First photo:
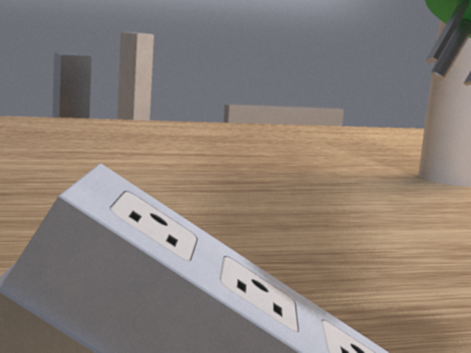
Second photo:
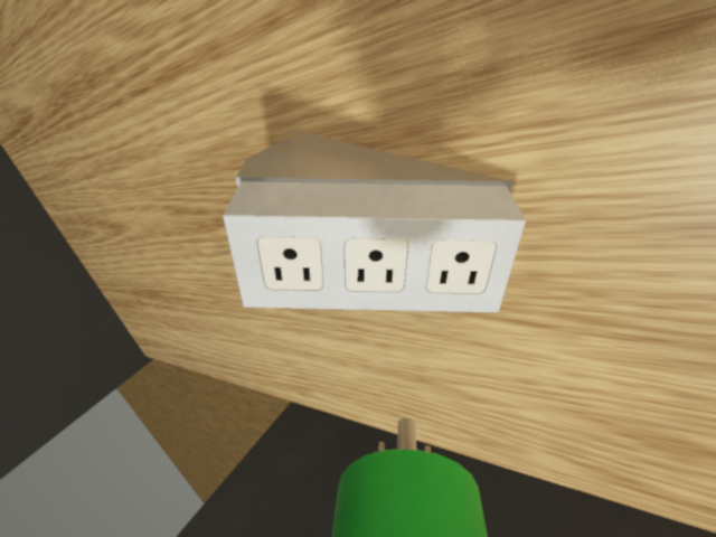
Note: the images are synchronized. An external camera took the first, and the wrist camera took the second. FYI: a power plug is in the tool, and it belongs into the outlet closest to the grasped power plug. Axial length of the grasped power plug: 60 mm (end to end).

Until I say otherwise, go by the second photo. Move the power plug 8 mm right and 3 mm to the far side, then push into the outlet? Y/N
No. That move goes the wrong way. Swing the power plug's back end 3° right and 11° to the far side, pivoting on its leading end. Move the power plug 8 mm left and 3 mm to the far side. Then slide it straight in.
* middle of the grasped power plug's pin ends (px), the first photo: [443, 74]
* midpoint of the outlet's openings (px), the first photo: [259, 292]
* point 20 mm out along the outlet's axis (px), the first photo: [298, 238]
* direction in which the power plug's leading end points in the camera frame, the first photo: [-0.50, 0.87, -0.02]
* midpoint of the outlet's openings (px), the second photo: [375, 266]
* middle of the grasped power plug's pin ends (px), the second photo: [405, 437]
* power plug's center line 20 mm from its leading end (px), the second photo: [406, 507]
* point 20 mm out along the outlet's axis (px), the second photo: [375, 297]
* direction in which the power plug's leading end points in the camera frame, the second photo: [0.09, -0.45, 0.89]
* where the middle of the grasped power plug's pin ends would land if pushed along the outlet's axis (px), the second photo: [393, 260]
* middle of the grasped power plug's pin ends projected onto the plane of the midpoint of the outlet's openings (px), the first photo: [280, 301]
